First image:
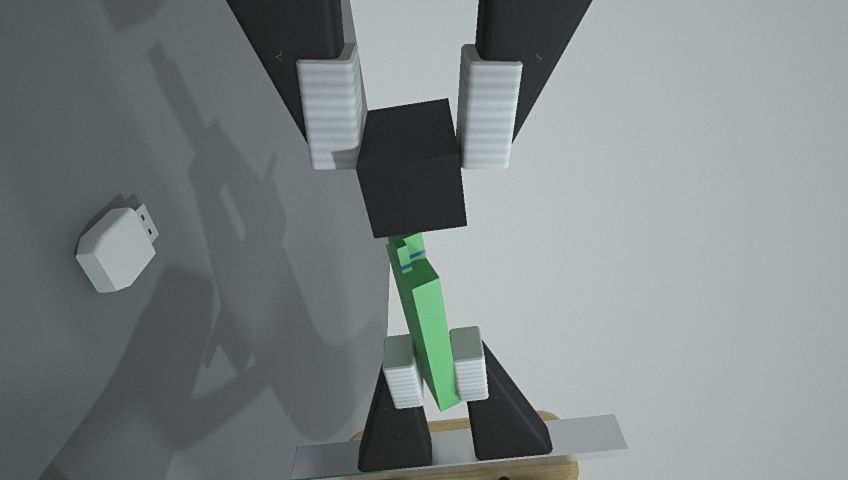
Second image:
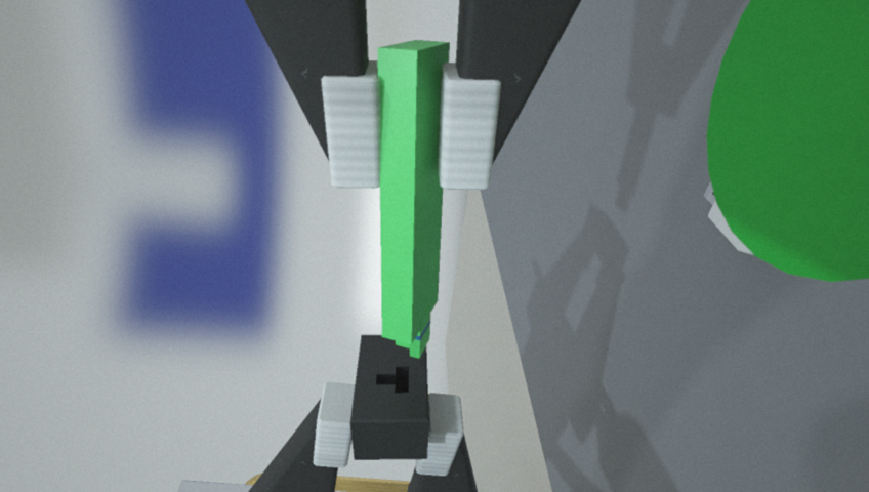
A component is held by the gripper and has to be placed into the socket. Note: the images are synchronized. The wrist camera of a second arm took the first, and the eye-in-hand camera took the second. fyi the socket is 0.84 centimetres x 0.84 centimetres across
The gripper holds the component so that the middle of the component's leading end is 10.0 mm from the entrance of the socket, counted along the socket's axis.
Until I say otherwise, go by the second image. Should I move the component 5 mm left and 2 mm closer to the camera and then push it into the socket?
No. Swing the component's tail end 6 deg closer to the camera, pivoting on its tip. Roll it 22 deg counterclockwise, as seen from its tail end. Then make that move, and push it straight in.
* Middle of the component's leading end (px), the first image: [405, 234]
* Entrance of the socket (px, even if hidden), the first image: [418, 201]
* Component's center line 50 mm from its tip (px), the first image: [432, 354]
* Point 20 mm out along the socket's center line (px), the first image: [431, 270]
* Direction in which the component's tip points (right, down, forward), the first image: [-0.14, -0.73, -0.67]
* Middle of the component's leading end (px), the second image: [410, 345]
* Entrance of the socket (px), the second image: [392, 379]
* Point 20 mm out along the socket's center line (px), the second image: [391, 322]
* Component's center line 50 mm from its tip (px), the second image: [414, 149]
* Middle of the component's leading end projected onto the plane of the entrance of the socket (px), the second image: [410, 372]
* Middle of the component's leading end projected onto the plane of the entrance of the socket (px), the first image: [398, 199]
